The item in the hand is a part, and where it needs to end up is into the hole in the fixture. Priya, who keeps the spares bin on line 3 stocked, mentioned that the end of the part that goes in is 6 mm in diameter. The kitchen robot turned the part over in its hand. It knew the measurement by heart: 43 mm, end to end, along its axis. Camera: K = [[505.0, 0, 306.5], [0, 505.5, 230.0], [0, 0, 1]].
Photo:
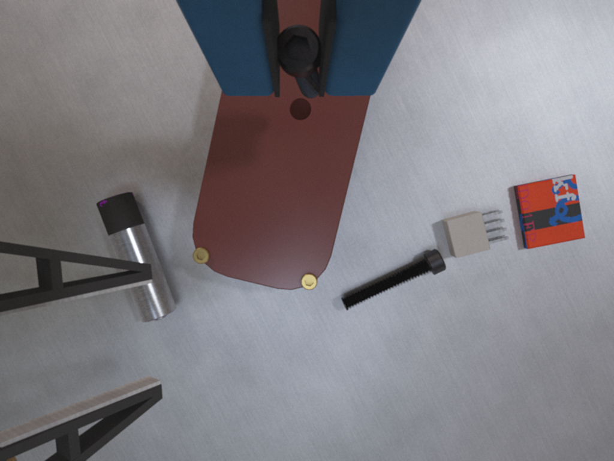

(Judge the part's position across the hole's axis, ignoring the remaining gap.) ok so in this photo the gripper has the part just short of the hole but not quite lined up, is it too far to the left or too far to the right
too far to the right
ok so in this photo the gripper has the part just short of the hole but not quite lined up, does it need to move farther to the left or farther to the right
farther to the left
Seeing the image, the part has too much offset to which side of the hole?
The right
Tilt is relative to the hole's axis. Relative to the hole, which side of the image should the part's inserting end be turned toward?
Left
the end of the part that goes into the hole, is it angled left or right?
right
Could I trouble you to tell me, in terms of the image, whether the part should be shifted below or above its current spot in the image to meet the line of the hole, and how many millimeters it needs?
Below, 2 mm
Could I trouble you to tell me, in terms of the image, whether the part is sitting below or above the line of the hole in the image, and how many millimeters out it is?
Above, 2 mm
